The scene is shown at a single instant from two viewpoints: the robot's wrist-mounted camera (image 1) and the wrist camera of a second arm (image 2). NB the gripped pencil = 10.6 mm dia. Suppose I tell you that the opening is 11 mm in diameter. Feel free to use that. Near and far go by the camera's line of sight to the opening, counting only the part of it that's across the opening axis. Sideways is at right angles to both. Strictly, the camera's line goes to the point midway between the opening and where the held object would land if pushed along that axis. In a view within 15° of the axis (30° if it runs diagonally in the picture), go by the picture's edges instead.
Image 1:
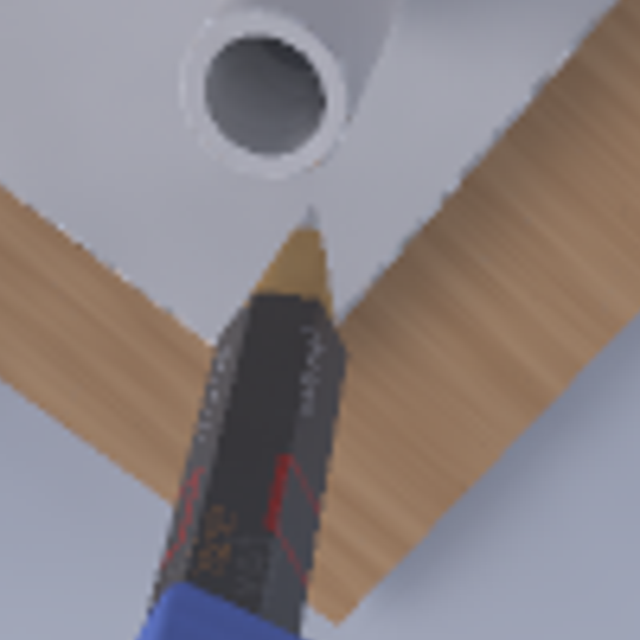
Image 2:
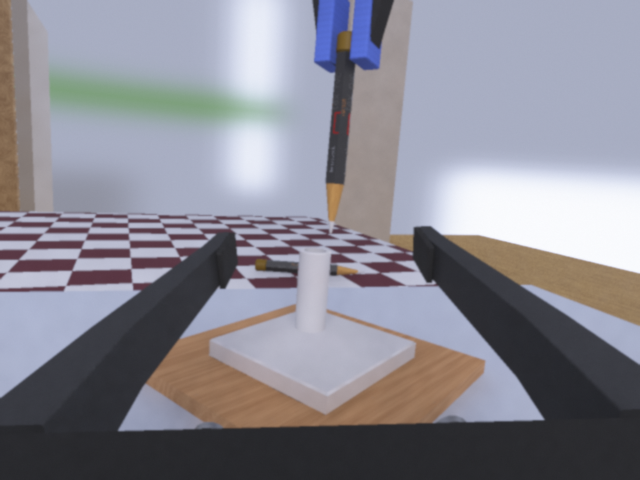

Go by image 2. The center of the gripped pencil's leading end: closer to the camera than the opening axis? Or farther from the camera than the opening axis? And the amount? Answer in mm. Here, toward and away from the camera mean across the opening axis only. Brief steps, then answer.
Image 2: leading end at (330,233), opening at (315,250)
Image 1: leading end at (312,211), opening at (264,96)
Let g be the gap along the axis, d the offset away from image 2's camera, and s the offset to the right in image 2
s ≈ 6.8 mm
In image 2 it looks 8.9 mm out along the axis: 0.98 g + 0.19 d = 8.9
In image 1 it looks 8.2 mm across the axis (right is positive): 0.88 d + 0.47 s = 8.2
Solving: g = 8.0 mm, d = 5.7 mm
Answer: farther, 5.7 mm
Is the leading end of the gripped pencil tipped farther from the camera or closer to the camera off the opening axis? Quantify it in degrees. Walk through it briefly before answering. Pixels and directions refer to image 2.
If it were straight, the gripped pencil would be seen about 81° from end-on
It's seen about 86° from end-on
Its back end leans 86 - 81 = 5° farther from the camera, so its leading end points closer to the camera
Answer: closer, 5°
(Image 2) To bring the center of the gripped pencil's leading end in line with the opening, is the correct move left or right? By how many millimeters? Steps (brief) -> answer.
Leading end at (330,233), opening at (315,250)
Gap along the axis ≈ 8.0 mm
Pushed straight in, it lands at (329,249)
Its miss has a component of 13.8 px right
Scale that way ≈ 2.02 px/mm
Offset = 13.8 / 2.02 = 6.8 mm
Answer: left, 6.8 mm
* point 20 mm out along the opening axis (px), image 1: (216,189)
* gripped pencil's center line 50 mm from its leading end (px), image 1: (247,514)
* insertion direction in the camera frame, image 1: [0.14, -0.64, 0.76]
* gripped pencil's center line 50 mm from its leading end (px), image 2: (339,132)
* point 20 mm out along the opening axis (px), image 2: (318,209)
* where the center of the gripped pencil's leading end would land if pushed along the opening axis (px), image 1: (328,174)
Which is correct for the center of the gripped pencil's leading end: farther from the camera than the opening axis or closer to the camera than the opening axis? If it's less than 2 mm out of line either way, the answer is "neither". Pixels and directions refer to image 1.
farther
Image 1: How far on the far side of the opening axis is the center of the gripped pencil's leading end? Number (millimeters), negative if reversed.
+3.7
